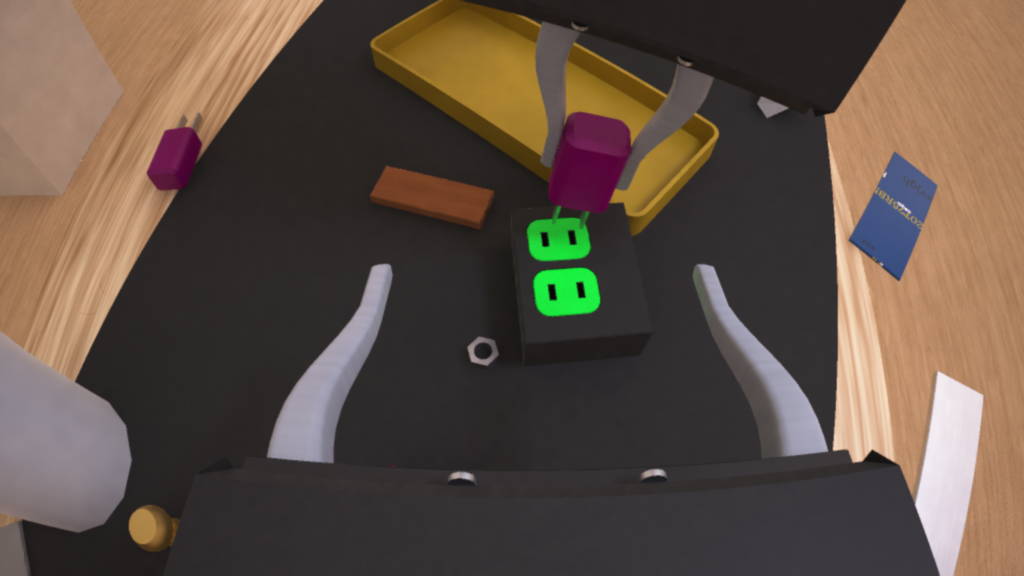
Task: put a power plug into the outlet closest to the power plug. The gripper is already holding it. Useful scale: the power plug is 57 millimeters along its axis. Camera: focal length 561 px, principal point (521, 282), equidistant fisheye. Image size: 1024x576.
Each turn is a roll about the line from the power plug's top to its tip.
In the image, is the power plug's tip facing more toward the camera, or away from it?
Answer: Away
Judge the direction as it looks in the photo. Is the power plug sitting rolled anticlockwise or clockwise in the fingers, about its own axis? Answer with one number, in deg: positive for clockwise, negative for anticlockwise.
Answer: -10
